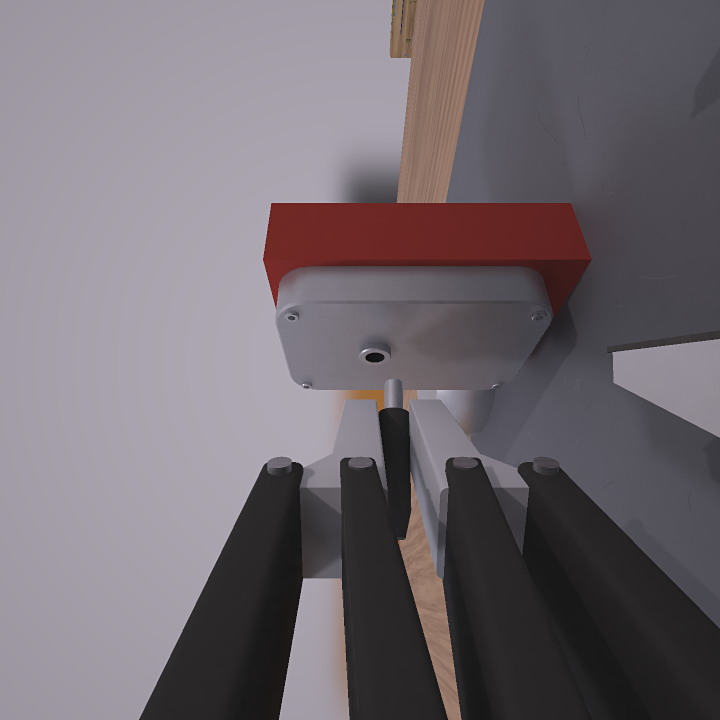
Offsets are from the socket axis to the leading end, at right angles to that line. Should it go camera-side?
Yes.
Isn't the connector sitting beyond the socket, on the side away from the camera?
Yes
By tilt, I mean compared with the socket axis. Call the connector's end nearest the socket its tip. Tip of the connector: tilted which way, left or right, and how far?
2.3° to the right
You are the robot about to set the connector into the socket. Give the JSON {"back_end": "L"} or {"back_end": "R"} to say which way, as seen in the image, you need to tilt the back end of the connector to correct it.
{"back_end": "R"}
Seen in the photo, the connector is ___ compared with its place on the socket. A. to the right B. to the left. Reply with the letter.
A
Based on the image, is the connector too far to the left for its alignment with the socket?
No
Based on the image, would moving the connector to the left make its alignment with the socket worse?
No
